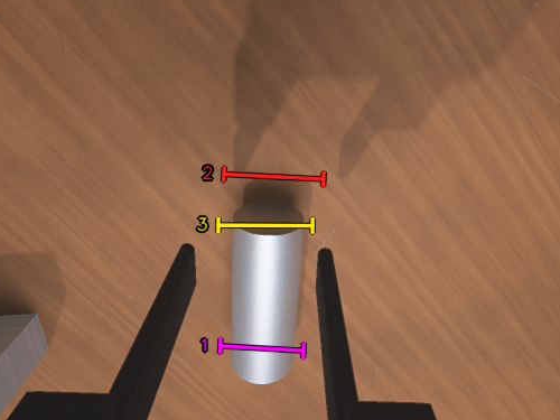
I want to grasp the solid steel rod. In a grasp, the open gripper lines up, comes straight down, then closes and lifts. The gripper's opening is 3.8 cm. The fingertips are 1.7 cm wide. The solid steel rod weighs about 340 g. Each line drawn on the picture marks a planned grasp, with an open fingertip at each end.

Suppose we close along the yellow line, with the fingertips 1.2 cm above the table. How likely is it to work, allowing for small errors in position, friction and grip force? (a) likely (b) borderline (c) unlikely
a
